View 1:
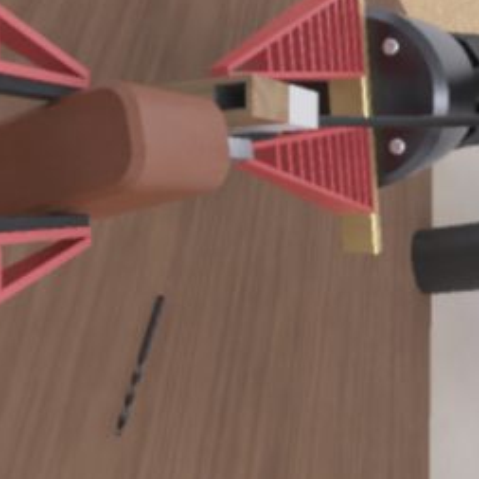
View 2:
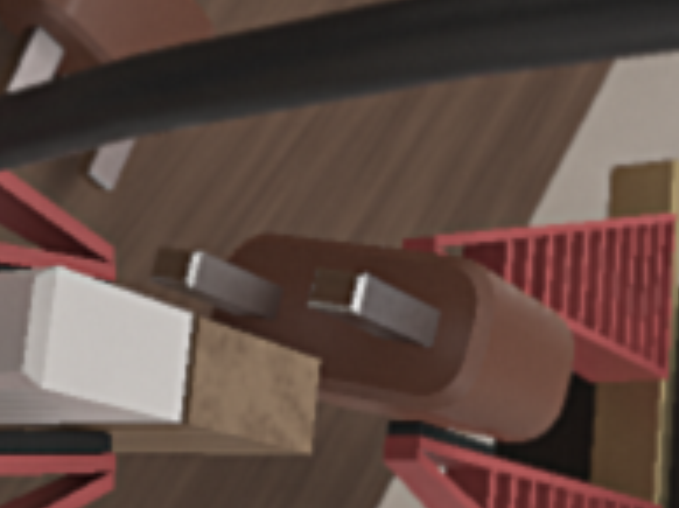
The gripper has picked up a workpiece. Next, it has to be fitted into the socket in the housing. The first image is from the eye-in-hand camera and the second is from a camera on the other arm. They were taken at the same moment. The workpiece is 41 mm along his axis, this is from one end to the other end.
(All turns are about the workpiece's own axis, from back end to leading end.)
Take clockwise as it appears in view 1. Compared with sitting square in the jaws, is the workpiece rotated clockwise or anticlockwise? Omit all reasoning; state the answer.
Anticlockwise
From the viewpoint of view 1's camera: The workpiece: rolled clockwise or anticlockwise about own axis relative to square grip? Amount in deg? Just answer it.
10 deg anticlockwise
